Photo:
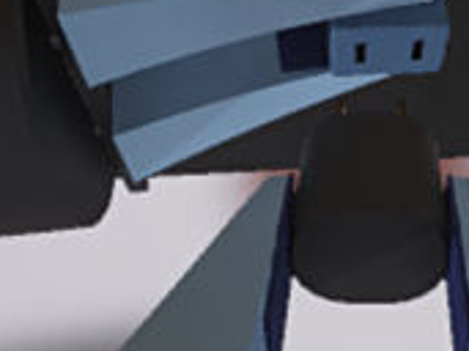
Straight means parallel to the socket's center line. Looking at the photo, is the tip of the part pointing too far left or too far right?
It's pointing too far right.

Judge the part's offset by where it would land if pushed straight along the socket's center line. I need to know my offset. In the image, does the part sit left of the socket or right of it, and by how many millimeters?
Left of it, 5.7 mm

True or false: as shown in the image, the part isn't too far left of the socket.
False

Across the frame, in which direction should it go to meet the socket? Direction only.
right

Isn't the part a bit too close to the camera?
No

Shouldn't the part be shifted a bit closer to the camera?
Yes

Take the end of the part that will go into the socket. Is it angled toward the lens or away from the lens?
Away from the lens

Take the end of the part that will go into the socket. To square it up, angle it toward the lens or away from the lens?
Toward the lens

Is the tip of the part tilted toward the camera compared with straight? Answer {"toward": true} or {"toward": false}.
{"toward": false}
